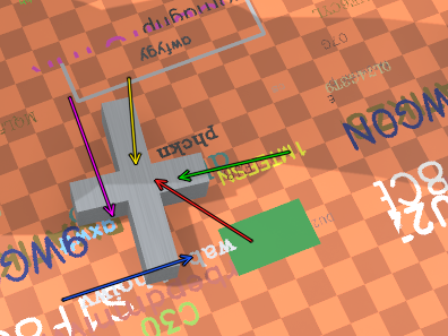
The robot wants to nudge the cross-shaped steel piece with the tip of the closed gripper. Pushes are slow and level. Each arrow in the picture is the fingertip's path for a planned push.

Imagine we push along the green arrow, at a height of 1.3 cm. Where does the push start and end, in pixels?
From (289, 152) to (179, 177)

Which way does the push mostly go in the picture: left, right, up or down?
left

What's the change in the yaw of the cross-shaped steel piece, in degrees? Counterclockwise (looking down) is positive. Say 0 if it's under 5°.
0
